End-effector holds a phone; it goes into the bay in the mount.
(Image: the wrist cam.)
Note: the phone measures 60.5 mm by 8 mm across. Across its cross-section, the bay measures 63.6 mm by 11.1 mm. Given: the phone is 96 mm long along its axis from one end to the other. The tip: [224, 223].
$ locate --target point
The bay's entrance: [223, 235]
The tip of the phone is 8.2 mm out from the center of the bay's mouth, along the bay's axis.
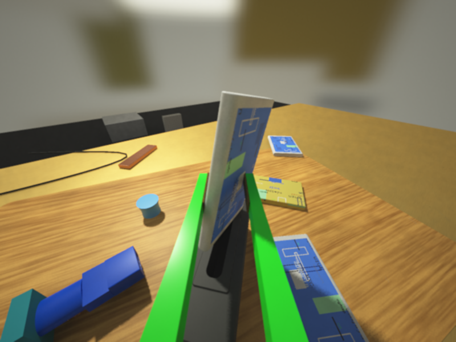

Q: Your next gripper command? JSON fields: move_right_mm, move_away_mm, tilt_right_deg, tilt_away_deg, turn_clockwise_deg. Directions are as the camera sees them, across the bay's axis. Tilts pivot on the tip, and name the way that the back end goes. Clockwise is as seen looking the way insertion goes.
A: {"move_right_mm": -1.1, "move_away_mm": -5.4, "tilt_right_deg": -11, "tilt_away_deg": -6, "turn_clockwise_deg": -19}
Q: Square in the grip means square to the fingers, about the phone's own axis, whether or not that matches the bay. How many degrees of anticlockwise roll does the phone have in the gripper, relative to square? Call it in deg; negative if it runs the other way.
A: -30
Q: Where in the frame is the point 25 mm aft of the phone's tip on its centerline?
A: [229, 199]
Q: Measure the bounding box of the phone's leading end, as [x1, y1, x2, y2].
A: [199, 203, 241, 251]
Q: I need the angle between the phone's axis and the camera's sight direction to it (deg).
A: 45
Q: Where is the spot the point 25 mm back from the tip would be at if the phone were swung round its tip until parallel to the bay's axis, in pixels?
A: [223, 201]
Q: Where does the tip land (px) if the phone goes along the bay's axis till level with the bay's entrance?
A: [224, 229]
